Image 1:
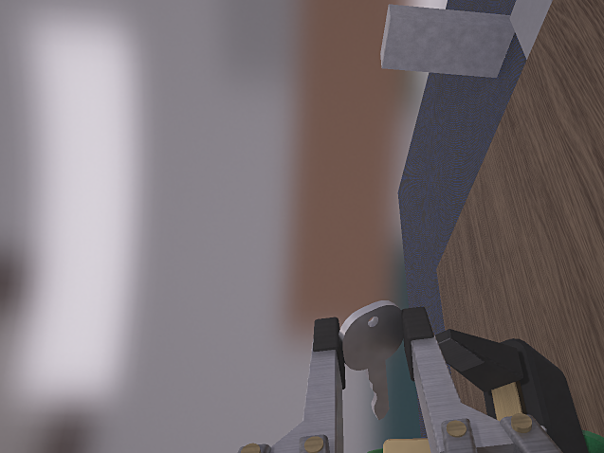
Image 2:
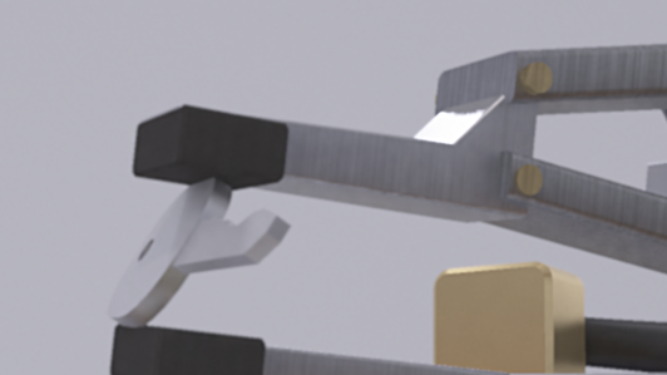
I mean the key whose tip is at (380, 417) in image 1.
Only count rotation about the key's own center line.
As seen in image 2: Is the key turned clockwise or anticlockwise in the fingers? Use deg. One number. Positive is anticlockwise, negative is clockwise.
-27
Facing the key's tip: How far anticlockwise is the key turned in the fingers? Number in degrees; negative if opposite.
-27
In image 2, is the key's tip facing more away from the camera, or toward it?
toward
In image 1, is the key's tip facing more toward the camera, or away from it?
away
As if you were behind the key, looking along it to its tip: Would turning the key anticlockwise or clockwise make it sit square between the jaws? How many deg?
clockwise, 27°
